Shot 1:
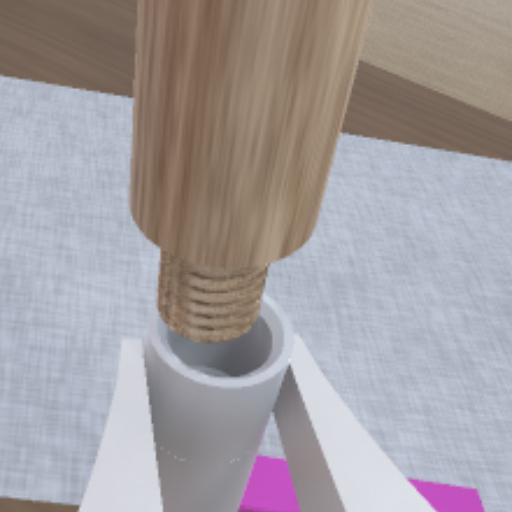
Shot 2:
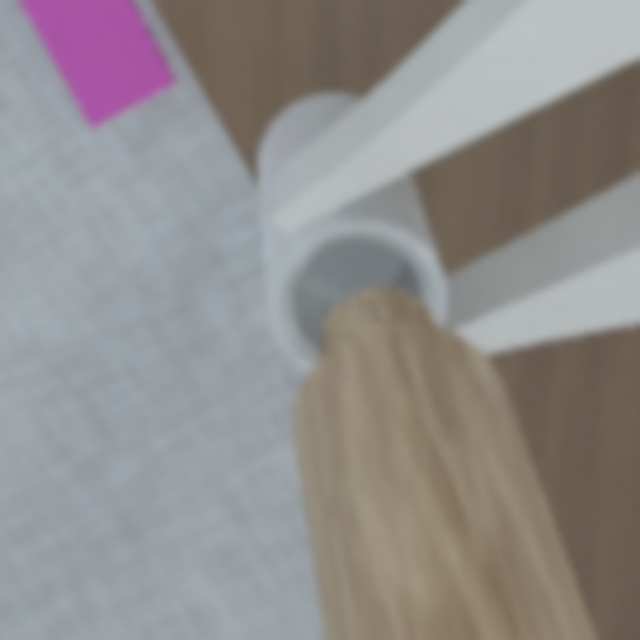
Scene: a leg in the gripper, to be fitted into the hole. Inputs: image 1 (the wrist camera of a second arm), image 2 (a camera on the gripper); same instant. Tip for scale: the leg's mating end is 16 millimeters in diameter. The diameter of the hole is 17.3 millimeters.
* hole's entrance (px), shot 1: x=220, y=328
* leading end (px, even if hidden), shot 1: x=206, y=306
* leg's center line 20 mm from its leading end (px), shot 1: x=221, y=206
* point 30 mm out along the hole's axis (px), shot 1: x=254, y=180
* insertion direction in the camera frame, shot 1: [-0.02, 0.70, 0.72]
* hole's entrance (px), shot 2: x=358, y=305
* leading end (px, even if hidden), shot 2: x=378, y=340
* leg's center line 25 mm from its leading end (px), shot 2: x=403, y=438
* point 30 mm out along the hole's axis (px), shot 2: x=378, y=411
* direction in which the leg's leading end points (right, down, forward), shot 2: [-0.05, -0.56, 0.83]
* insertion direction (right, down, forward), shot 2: [-0.02, -0.54, 0.84]
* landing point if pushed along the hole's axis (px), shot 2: x=374, y=321
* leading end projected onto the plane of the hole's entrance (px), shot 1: x=201, y=332
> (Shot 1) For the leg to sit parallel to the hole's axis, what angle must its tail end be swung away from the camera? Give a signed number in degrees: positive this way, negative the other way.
1
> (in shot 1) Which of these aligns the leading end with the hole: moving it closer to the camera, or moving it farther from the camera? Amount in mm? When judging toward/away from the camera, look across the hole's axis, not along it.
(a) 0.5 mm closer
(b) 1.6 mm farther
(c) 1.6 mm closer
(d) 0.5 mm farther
b
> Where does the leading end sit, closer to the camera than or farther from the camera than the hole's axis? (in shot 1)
closer
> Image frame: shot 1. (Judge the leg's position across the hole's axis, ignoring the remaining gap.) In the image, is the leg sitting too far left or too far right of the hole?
Left
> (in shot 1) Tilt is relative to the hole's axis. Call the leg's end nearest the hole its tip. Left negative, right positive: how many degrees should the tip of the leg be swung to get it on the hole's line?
-2°
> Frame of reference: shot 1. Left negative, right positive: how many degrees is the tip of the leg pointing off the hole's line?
2°
